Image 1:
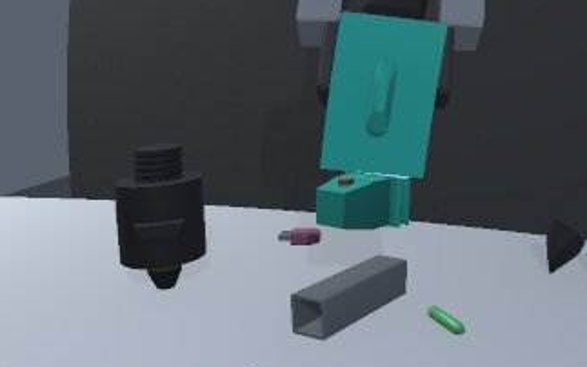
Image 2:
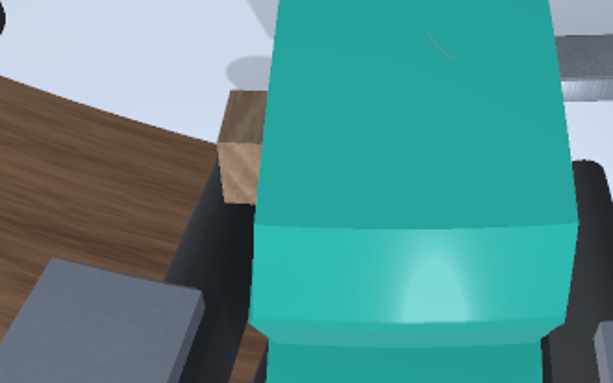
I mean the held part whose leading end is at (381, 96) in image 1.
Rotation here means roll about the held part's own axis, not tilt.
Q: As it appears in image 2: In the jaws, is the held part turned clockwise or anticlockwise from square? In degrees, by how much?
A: Anticlockwise, 5 degrees

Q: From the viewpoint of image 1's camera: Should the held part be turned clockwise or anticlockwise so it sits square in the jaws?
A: Anticlockwise
